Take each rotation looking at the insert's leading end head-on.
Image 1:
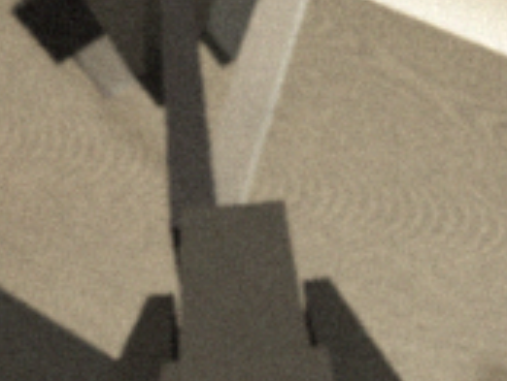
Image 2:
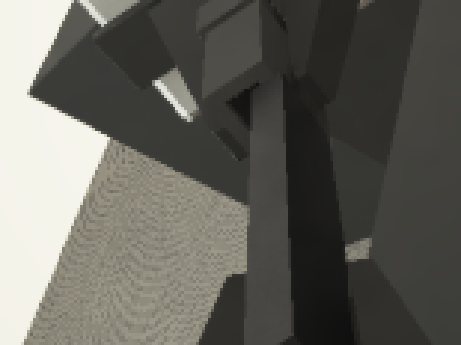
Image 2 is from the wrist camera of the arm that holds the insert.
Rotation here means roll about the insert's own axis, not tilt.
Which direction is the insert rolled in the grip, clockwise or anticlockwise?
Clockwise
